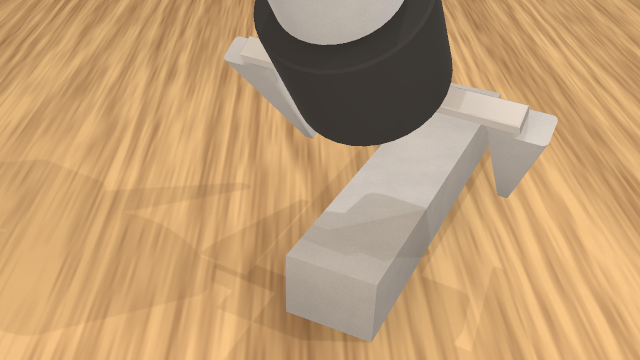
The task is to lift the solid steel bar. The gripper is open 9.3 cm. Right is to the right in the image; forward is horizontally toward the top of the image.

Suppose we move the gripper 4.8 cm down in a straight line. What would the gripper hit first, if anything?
The table
